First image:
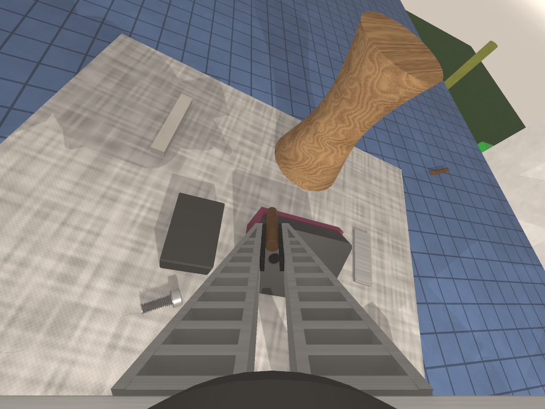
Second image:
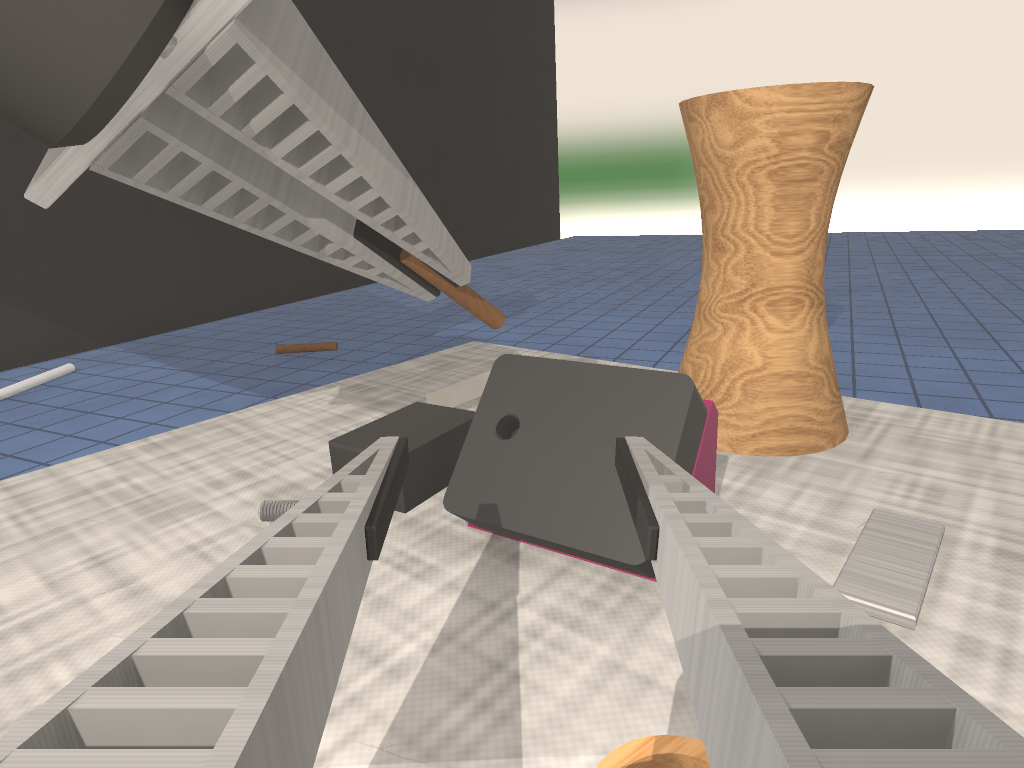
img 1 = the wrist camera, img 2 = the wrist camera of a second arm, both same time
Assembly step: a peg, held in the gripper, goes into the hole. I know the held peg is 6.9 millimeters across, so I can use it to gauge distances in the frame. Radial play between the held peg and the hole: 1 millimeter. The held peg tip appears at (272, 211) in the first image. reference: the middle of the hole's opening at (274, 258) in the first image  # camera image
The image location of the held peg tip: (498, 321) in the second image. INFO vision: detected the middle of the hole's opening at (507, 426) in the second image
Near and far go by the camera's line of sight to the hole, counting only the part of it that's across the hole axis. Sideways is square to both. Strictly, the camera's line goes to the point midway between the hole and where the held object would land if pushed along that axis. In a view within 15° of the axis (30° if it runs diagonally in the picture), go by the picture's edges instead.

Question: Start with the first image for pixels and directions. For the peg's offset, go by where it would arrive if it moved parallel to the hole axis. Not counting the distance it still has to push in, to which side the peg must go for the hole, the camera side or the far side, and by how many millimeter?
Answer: To the far side, 39.1 mm.

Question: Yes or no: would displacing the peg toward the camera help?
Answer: No

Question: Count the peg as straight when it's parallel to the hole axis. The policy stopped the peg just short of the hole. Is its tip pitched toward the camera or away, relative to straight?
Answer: Its tip is pitched away from the camera.

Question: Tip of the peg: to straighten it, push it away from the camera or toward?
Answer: Toward

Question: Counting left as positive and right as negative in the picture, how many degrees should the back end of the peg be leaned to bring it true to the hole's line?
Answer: -10°

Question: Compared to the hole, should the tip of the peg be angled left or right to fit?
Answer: Left.
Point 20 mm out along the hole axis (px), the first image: (280, 275)
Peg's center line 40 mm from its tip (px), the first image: (272, 239)
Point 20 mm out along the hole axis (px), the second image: (478, 402)
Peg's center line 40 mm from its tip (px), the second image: (421, 263)
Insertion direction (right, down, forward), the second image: [0.44, 0.43, 0.79]
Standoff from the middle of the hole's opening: 3.8 mm
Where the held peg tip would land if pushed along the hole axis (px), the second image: (503, 327)
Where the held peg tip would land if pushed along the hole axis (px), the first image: (271, 209)
